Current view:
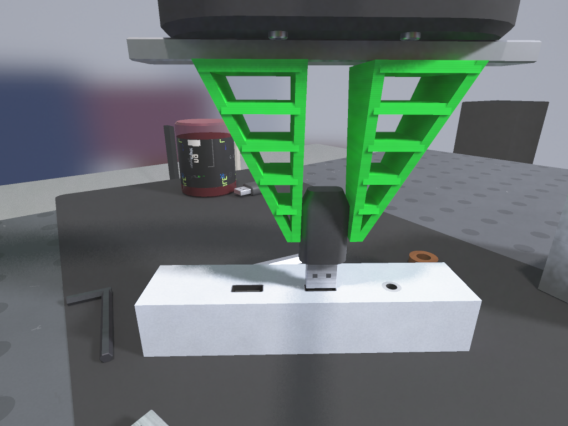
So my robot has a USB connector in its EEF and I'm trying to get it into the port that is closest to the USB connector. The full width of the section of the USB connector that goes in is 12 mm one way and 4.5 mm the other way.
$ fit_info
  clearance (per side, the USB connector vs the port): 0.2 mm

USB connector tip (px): (320, 285)
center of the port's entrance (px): (319, 287)
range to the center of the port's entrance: 13.8 cm
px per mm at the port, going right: 2.5
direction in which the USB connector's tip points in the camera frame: [0.00, 0.94, 0.35]
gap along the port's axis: 1.1 mm
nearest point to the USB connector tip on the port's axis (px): (320, 285)
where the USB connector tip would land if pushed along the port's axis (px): (320, 287)
